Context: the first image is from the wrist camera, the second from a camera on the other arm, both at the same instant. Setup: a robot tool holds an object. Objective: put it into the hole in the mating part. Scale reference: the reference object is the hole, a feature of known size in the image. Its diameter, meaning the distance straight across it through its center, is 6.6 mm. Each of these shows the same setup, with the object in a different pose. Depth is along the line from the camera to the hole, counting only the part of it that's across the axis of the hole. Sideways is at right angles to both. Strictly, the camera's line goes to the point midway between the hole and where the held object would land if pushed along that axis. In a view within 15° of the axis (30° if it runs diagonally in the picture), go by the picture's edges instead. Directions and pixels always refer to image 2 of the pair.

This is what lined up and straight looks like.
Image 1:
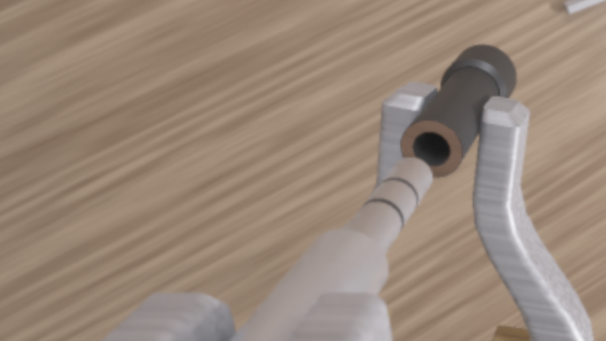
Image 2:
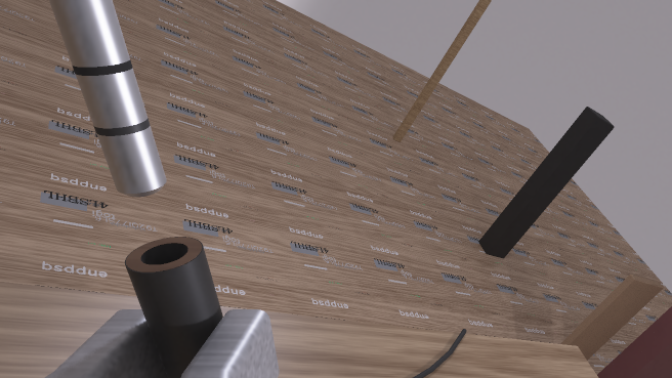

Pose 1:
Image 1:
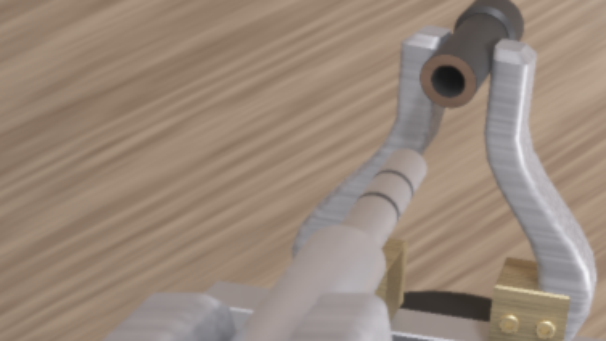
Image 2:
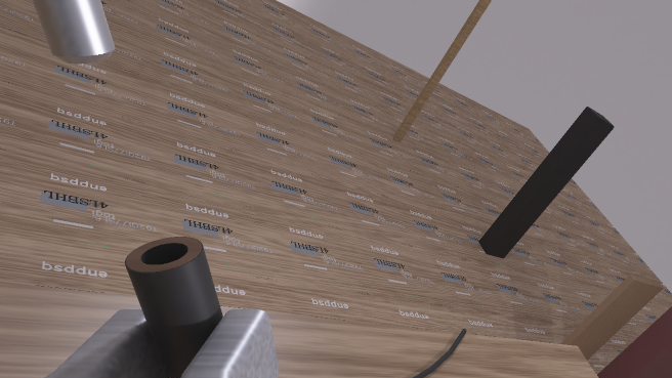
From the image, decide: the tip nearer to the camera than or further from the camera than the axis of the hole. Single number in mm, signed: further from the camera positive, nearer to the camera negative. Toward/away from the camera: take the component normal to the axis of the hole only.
-4.3
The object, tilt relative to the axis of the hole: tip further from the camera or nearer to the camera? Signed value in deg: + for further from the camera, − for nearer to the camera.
2

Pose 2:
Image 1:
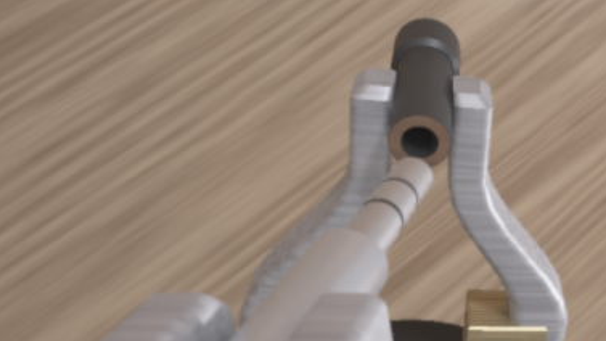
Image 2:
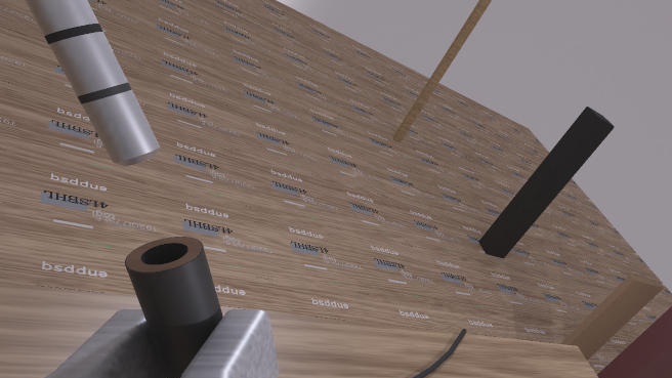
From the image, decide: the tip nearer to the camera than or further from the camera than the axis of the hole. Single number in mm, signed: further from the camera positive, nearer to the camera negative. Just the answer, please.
1.8
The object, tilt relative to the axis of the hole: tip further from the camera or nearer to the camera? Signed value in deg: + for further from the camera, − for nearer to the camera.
-12

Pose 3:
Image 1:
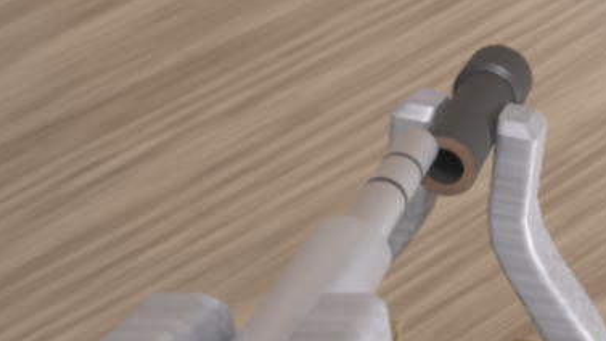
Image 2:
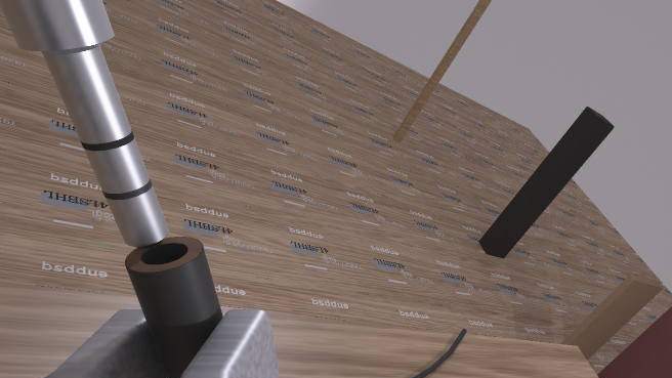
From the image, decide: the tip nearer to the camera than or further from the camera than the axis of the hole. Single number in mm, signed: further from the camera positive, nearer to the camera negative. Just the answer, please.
5.2
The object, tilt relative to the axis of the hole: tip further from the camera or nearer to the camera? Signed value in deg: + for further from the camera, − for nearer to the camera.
3
